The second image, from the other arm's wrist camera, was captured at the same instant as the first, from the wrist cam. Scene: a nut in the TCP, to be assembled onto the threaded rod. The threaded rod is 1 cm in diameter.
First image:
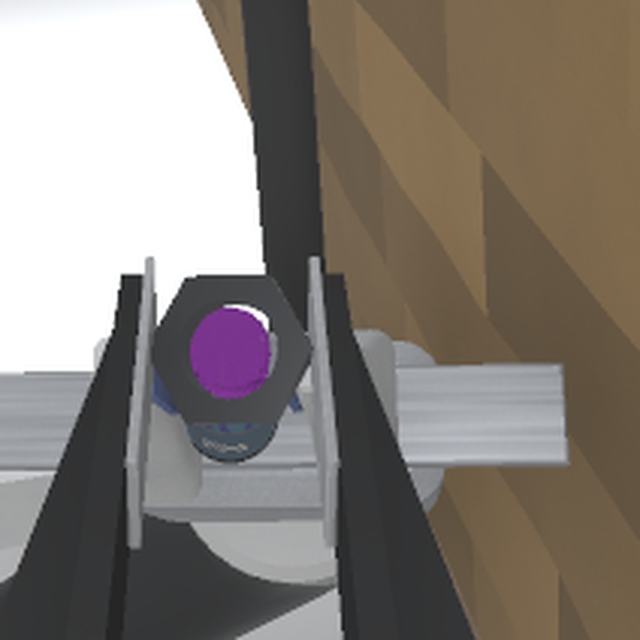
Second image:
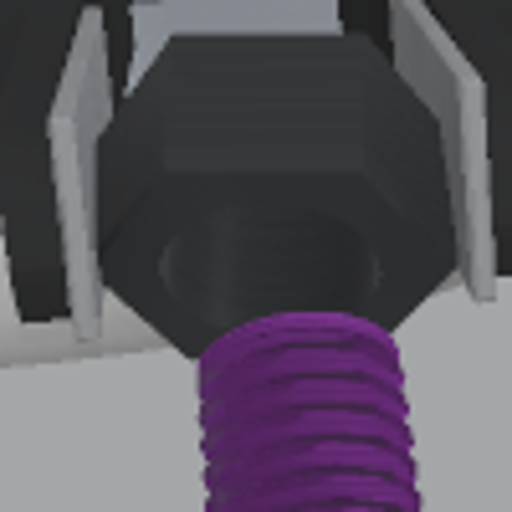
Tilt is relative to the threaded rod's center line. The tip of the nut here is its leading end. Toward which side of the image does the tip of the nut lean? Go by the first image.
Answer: Right

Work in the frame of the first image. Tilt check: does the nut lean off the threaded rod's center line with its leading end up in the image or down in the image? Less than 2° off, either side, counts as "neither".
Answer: up

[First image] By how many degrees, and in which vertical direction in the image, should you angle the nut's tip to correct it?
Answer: 6° down

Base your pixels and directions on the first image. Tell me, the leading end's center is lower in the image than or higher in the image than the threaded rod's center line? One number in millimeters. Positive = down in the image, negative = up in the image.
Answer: +1.5

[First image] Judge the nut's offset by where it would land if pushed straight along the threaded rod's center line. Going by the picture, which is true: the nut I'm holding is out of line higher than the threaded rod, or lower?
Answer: lower

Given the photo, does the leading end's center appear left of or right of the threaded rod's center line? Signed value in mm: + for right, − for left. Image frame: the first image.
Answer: +0.8

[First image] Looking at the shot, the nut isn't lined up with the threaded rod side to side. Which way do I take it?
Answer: Left
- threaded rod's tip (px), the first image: (229, 347)
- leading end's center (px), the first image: (236, 352)
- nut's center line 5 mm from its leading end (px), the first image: (231, 350)
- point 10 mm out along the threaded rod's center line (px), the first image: (229, 333)
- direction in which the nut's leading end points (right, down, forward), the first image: [0.11, 0.23, 0.97]
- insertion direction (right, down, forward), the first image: [0.00, 0.33, 0.94]
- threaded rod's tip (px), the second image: (297, 360)
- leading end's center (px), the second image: (270, 272)
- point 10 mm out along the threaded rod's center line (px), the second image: (278, 184)
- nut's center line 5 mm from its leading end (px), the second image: (273, 193)
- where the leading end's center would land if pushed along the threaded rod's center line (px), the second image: (281, 377)
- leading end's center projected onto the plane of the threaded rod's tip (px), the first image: (236, 360)

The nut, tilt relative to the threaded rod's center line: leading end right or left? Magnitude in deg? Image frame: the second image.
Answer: left, 6°

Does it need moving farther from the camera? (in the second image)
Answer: No.

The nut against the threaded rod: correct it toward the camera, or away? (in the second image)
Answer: toward the camera
